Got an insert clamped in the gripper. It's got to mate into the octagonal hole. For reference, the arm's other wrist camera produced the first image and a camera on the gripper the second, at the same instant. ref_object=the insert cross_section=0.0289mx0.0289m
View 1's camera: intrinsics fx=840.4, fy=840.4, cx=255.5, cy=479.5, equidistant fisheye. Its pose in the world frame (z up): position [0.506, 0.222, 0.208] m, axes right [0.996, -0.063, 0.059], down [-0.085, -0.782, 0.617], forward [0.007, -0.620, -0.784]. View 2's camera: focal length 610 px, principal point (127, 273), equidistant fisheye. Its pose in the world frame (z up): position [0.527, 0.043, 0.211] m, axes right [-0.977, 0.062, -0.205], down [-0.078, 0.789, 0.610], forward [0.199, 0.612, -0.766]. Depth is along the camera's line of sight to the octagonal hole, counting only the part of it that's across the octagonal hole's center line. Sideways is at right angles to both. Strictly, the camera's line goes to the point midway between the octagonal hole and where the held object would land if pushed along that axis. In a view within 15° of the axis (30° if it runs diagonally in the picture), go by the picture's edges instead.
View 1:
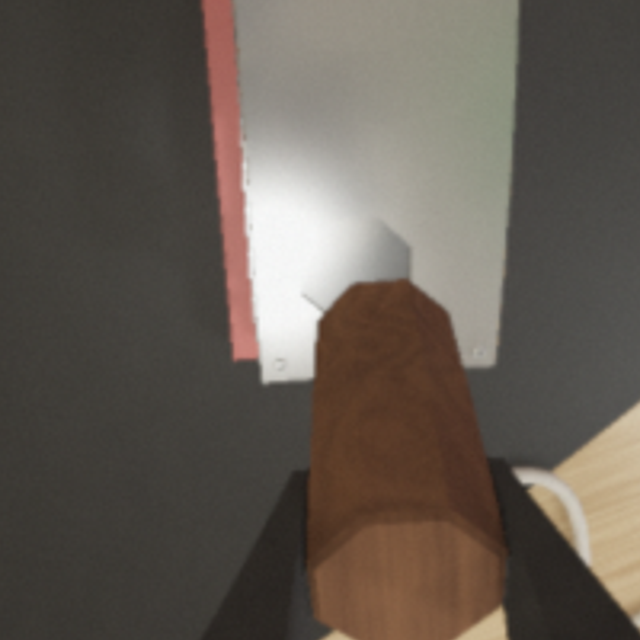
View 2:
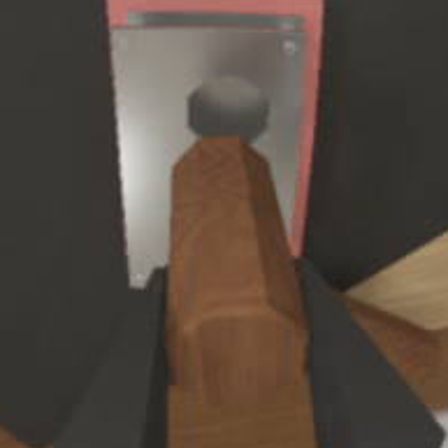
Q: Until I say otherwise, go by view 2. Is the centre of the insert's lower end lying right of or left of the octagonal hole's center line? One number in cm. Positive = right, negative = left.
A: 0.11

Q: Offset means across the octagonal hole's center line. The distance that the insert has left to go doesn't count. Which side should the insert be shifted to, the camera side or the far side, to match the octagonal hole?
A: The camera side, 2.9 mm.

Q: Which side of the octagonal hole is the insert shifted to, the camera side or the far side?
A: The far side, 2.9 mm.

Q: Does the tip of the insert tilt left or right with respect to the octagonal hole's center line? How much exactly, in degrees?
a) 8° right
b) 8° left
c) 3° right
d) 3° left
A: b

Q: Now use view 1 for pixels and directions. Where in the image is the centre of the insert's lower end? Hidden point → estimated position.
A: (383, 337)

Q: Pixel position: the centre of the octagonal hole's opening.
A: (356, 271)

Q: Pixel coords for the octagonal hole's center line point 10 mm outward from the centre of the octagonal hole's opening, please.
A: (362, 287)

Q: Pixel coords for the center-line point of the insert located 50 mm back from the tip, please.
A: (398, 479)

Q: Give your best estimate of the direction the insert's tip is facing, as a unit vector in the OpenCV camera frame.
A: [0.07, -0.62, 0.78]

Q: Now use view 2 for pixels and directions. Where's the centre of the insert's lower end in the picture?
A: (220, 178)

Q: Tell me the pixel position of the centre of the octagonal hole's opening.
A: (227, 115)

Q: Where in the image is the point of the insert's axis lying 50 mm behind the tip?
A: (231, 282)

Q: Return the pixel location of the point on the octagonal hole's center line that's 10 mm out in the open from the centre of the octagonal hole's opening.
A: (225, 126)

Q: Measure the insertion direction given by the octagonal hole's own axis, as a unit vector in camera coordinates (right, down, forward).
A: [0.20, -0.61, 0.77]

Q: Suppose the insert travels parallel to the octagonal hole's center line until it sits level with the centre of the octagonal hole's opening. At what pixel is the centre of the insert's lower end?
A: (229, 123)

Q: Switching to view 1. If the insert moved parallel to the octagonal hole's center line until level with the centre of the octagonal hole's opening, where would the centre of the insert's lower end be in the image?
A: (353, 261)

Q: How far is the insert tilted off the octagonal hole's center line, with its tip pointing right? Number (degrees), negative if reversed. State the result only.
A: 7

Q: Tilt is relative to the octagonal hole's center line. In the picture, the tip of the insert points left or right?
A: right
